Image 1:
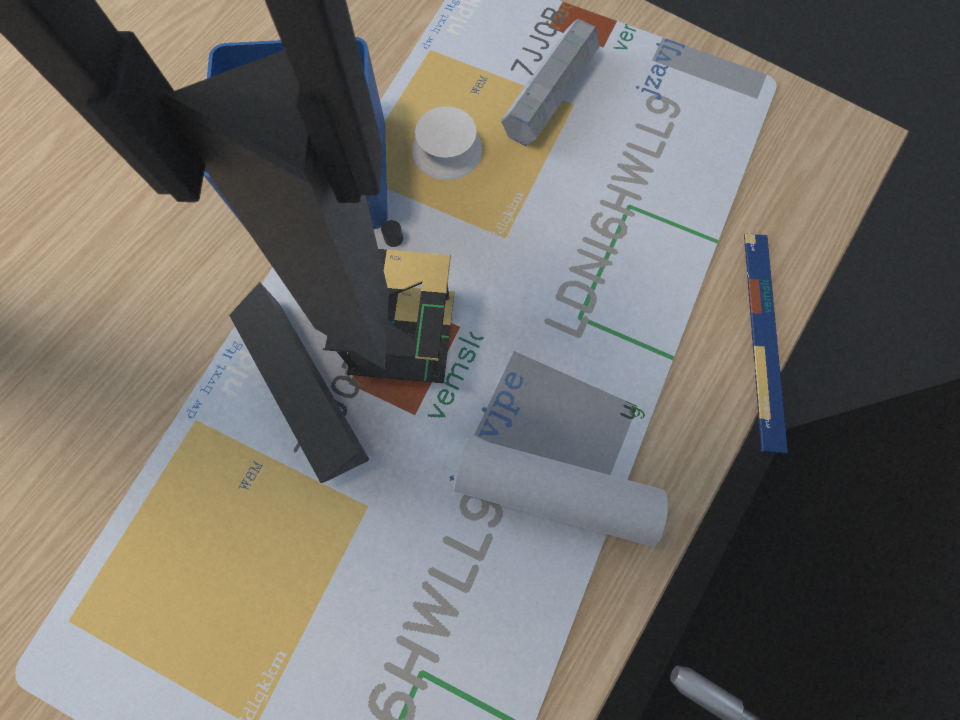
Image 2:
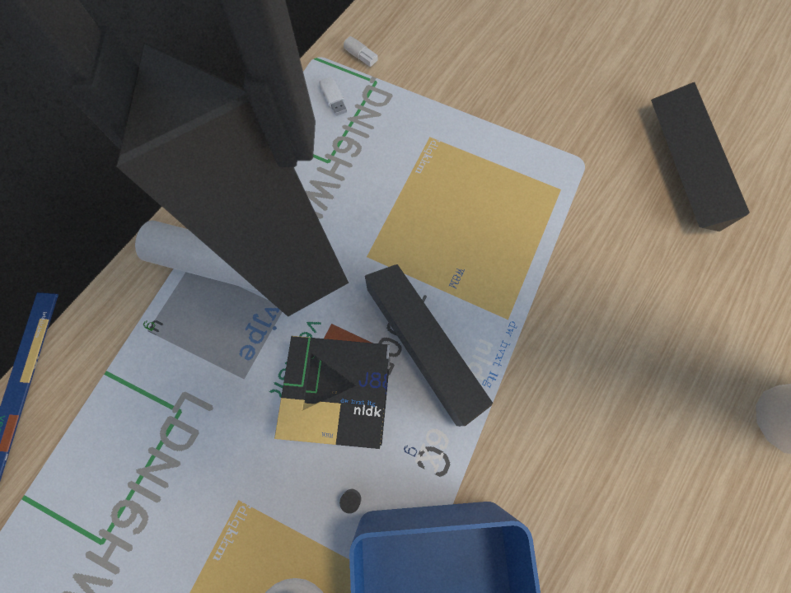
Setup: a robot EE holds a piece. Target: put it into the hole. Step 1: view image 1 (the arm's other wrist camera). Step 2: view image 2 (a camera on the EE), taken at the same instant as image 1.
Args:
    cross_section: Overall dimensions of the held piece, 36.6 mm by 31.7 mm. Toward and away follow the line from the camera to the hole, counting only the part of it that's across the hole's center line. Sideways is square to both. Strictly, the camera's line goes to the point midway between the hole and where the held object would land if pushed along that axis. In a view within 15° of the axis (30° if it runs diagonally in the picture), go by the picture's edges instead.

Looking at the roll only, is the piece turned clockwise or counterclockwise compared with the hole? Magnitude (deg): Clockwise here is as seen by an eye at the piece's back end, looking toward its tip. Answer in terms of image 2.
counterclockwise, 5°
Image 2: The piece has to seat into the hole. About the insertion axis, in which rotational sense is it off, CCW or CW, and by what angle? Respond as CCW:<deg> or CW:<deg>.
CCW:5
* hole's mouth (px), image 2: (322, 382)
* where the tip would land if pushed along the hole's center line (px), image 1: (391, 377)
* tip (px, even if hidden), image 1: (363, 330)
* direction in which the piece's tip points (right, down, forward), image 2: [0.05, 0.30, 0.95]
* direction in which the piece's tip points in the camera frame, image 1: [-0.07, 0.28, 0.96]
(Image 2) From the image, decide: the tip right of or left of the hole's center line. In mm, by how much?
right, 3.6 mm
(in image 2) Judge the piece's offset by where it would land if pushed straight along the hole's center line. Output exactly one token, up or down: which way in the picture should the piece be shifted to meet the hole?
down
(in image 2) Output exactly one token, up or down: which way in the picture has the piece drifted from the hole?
up
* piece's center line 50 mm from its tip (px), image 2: (282, 246)
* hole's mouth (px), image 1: (400, 308)
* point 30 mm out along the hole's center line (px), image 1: (393, 288)
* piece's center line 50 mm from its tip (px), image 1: (343, 284)
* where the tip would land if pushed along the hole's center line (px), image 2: (330, 320)
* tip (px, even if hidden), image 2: (310, 284)
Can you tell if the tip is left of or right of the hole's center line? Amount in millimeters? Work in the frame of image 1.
left, 22.2 mm
